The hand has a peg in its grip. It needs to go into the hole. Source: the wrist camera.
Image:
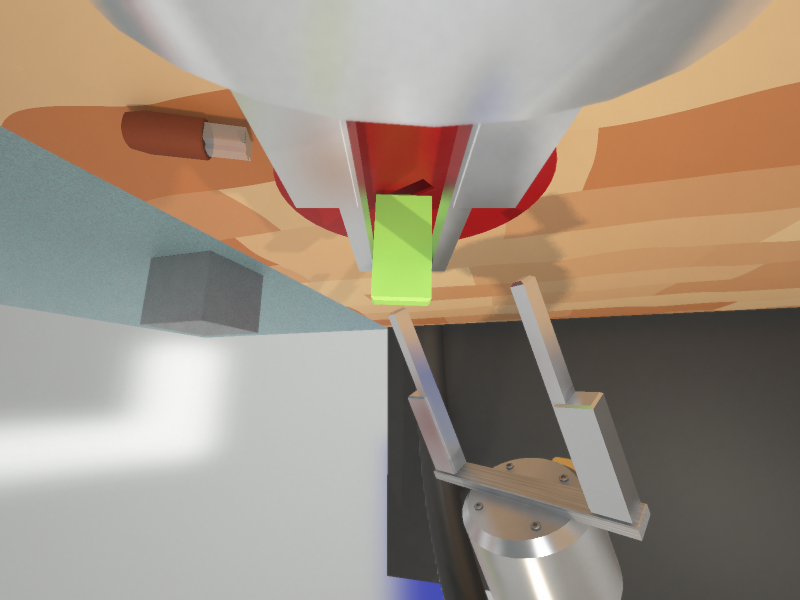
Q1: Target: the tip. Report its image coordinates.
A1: [403, 198]
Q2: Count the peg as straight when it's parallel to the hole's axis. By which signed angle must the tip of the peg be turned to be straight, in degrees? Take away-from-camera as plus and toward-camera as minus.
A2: -2°
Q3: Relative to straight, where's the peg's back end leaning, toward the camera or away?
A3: It's leaning toward the camera.
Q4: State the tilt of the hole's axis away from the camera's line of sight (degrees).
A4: 59°
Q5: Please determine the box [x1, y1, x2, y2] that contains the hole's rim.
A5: [378, 179, 435, 206]
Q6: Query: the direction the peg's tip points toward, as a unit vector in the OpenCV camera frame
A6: [0.03, -0.96, 0.27]
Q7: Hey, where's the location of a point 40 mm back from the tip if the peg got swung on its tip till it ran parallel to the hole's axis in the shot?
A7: [404, 288]
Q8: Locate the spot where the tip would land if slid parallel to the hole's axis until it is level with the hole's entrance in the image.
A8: [403, 194]
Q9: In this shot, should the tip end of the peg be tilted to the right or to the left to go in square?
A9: It should be tilted to the left.
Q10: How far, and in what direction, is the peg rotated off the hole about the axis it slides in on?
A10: 38 degrees clockwise
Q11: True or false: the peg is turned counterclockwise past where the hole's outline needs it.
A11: False
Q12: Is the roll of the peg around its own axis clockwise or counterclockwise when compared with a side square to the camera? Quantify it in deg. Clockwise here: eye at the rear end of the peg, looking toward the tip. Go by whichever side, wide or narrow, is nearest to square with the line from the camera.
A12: 0°
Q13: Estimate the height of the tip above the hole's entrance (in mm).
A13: 1.8 mm
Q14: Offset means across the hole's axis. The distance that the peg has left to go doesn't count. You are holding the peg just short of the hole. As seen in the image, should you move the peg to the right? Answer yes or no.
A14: Yes
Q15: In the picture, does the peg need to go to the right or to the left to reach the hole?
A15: It needs to go to the right.
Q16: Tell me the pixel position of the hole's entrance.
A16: [405, 194]
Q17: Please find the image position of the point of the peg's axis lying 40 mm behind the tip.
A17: [401, 287]
